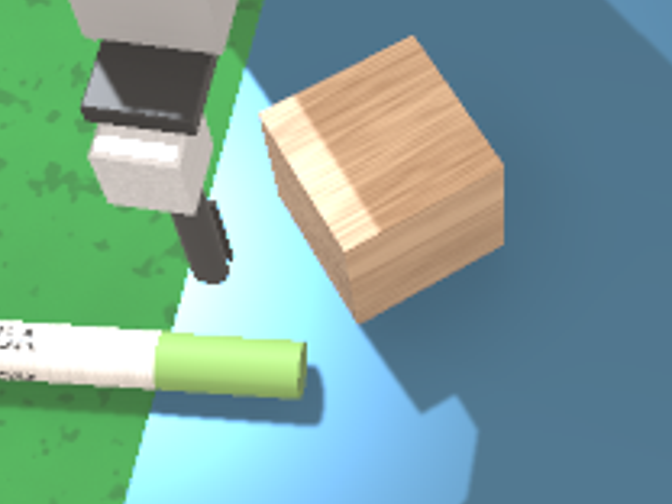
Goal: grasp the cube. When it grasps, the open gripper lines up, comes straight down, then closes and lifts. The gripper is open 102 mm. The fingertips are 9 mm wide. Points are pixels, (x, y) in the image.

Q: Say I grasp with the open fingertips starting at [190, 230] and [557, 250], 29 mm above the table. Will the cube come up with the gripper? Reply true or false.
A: false
